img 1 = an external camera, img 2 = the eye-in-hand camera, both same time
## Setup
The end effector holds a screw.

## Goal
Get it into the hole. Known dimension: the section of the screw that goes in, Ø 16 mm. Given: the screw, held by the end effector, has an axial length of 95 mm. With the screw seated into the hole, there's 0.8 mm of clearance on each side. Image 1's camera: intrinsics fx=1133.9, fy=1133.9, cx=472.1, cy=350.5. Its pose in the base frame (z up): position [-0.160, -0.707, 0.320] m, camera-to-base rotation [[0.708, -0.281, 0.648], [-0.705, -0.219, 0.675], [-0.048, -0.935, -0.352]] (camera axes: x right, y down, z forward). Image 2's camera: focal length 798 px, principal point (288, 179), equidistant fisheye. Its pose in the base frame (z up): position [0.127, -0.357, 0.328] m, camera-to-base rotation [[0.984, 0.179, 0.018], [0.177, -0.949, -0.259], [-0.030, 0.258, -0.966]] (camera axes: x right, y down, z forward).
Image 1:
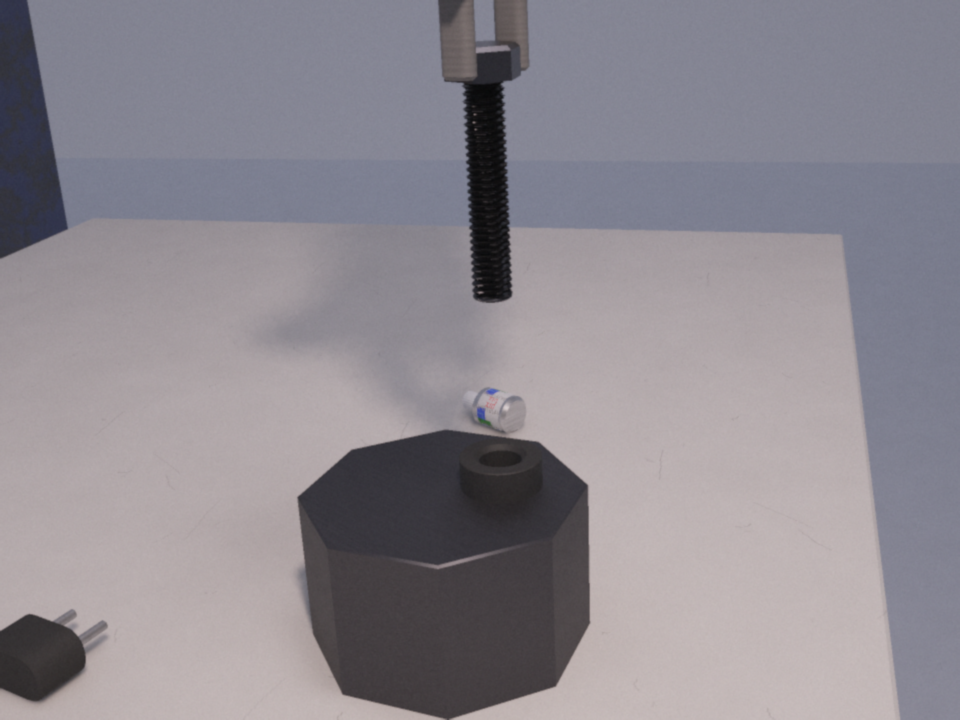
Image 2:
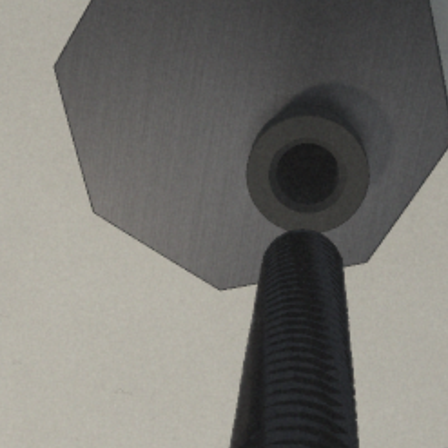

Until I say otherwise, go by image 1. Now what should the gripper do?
It's lined up and straight, so push it straight in.
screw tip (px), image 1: (492, 297)
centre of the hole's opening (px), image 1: (500, 455)
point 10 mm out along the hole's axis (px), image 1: (499, 433)
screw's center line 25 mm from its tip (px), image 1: (489, 234)
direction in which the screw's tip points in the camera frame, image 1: [0.05, 0.93, 0.35]
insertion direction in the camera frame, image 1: [0.05, 0.93, 0.35]
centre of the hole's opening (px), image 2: (307, 175)
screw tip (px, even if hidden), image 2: (302, 265)
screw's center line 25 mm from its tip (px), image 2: (300, 320)
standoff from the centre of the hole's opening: 68.1 mm
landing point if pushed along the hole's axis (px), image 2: (305, 176)
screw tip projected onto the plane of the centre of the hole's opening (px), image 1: (499, 455)
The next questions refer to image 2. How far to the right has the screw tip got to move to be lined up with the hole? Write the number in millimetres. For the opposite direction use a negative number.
0.6
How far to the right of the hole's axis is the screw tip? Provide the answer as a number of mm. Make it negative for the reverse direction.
-0.6
